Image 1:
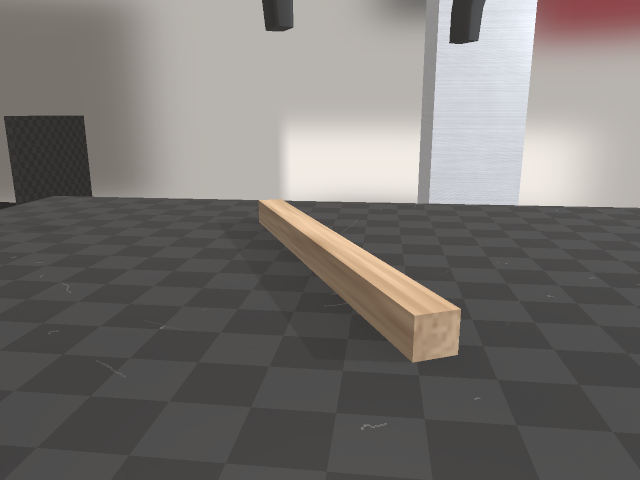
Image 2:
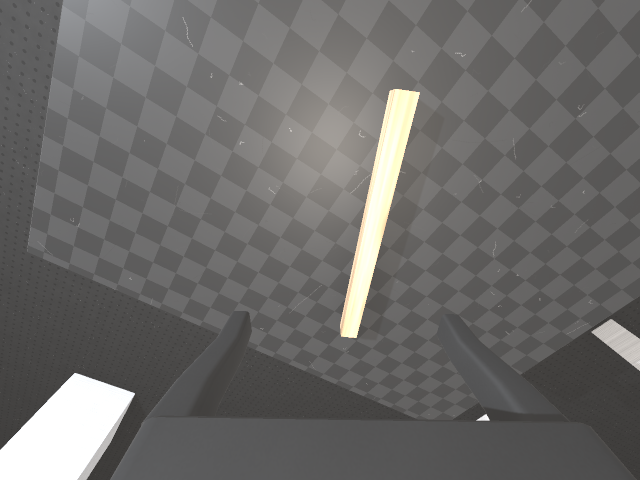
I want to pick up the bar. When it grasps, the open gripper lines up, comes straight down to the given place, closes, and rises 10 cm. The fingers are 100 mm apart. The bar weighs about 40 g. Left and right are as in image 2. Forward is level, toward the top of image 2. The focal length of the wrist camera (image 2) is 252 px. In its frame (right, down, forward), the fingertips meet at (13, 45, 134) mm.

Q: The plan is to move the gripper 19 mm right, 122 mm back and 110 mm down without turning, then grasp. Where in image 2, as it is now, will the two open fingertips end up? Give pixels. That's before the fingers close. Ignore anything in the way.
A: (305, 332) and (393, 333)

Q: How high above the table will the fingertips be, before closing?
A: 7 mm

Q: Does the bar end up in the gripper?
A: Yes
